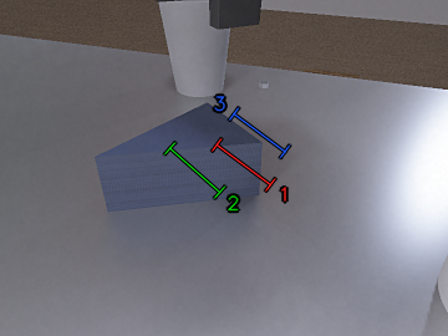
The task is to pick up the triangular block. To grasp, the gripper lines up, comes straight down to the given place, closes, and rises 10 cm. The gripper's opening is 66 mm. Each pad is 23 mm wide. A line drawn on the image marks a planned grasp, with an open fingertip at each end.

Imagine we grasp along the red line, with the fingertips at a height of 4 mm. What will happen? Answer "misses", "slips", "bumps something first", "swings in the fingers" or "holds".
bumps something first
